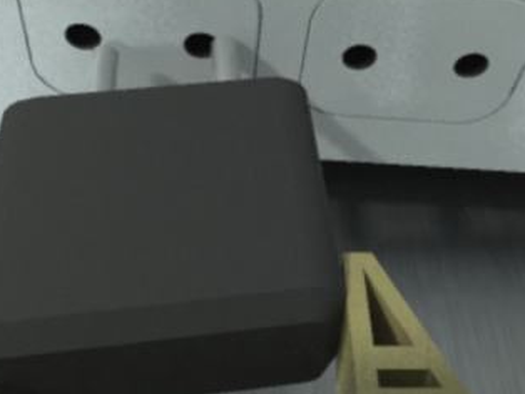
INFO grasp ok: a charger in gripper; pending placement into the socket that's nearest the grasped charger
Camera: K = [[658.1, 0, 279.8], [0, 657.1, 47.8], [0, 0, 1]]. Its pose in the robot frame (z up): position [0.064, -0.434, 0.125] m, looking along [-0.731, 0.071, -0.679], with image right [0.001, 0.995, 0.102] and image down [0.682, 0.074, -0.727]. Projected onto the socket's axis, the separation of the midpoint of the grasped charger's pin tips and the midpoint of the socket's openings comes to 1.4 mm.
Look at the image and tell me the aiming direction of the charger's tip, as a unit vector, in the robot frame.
[-0.99, -0.12, 0.02]
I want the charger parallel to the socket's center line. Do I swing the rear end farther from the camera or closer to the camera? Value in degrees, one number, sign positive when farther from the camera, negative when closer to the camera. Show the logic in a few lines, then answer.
If it were straight, the charger would be seen about 44° from end-on
It's seen about 45° from end-on
Its rear end leans 45 - 44 = 1° farther from the camera, so its tip points closer to the camera
So: -1
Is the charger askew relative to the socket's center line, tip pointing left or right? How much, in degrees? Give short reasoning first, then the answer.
Tip at x=165, y=48
30 mm back along its center line: x=163, y=211
If it were straight, that would be at x=135, y=208
The difference has a component of 28.6 px right
At about 7.92 px/mm, that's 28.6 / 7.92 = 3.6 mm
Its rear end leans asin(3.6 / 30) = 7° that way, so its tip points left
So: 7° left
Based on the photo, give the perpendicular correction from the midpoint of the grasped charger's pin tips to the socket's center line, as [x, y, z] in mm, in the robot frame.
[0.0, -3.8, -0.3]
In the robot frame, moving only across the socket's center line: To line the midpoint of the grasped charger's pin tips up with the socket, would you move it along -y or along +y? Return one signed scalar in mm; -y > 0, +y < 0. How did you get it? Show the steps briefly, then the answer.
Move right ≈ -3.7 mm, along [0.00, 0.99, -0.17]
Move farther from the camera ≈ 0.9 mm, along [0.00, -0.17, -0.99]
y: -3.7 × 0.99 + 0.9 × -0.17 = -3.8 mm
So: 3.8
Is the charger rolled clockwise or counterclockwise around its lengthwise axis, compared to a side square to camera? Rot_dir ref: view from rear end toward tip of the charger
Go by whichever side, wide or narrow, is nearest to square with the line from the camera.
Counterclockwise
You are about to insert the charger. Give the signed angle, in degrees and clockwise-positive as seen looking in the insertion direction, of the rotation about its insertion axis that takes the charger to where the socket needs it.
+6°
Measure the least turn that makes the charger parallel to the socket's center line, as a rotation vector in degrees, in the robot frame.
[0, -1, -7]
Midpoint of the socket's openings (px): x=142, y=41
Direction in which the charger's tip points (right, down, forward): [-0.12, -0.70, 0.70]
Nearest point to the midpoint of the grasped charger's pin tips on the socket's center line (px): x=141, y=47
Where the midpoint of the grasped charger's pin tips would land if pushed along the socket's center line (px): x=166, y=41
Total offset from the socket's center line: 3.8 mm
